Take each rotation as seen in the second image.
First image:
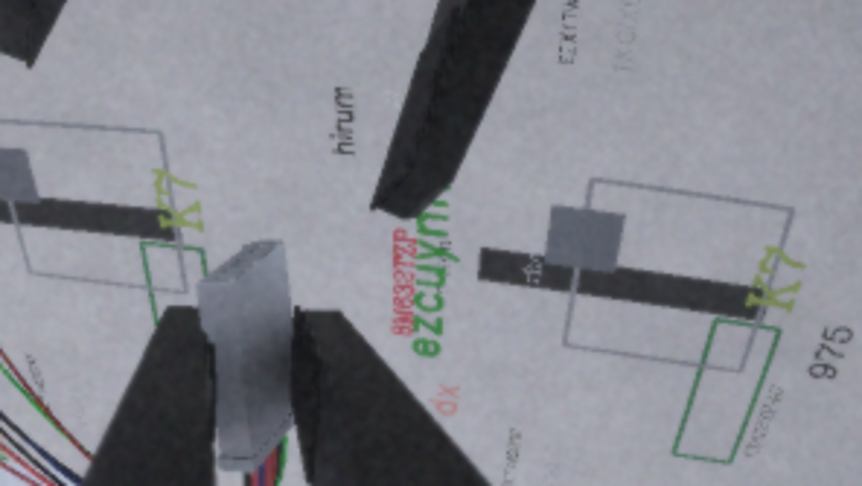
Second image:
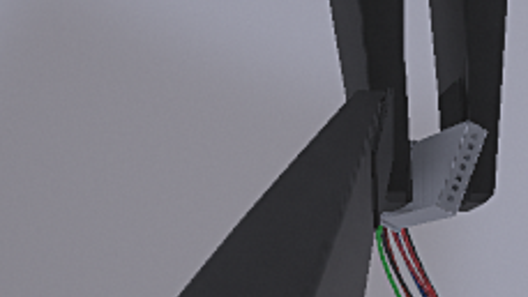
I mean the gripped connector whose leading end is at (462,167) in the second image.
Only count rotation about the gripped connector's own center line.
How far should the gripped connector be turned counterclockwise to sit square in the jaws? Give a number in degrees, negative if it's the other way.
25.5
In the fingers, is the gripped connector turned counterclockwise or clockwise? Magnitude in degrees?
clockwise, 25.5°
